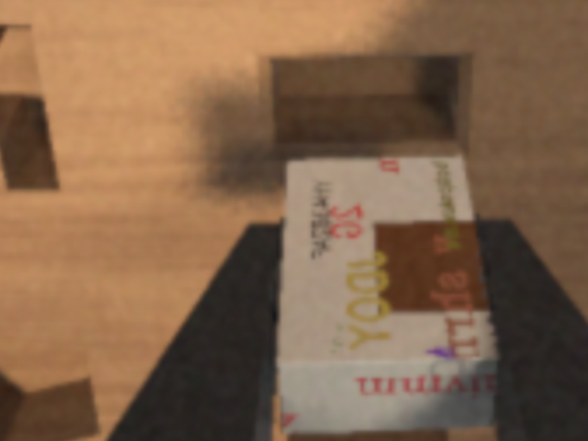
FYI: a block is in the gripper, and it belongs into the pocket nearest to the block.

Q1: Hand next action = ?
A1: It's lined up and straight, so slide it straight in.

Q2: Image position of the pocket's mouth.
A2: [365, 107]

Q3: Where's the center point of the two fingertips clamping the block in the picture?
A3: [379, 245]

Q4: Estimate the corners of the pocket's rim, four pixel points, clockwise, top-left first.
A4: [269, 64], [460, 62], [457, 149], [274, 151]

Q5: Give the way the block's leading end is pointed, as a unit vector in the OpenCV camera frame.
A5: [-0.03, -0.47, 0.88]

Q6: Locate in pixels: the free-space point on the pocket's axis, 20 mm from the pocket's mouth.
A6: [367, 184]

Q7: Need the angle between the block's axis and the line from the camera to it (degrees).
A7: 39 deg

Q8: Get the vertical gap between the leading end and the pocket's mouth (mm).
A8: 22 mm

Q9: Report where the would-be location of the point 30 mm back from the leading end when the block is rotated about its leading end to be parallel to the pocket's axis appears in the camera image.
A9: [380, 346]

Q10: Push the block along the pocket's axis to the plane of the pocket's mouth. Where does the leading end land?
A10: [372, 103]
